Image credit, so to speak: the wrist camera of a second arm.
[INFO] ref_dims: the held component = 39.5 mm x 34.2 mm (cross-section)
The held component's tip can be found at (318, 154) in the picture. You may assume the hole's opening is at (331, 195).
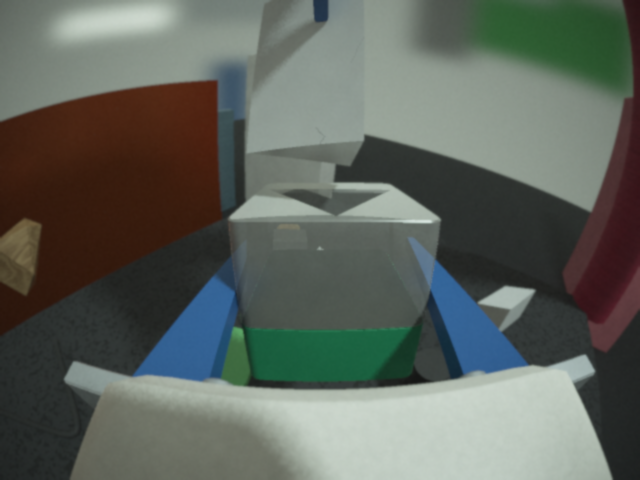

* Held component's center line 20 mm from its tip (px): (321, 95)
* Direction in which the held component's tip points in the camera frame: [-0.04, 0.99, 0.10]
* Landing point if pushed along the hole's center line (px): (318, 195)
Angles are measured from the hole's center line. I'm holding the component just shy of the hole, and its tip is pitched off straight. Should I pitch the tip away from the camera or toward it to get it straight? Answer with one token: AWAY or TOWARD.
AWAY
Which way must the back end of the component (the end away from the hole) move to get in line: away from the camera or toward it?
Toward it
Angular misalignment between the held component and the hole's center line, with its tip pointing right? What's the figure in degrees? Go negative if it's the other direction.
-2
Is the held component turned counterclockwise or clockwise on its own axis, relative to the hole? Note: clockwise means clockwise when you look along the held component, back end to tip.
Counterclockwise
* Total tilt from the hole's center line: 14°
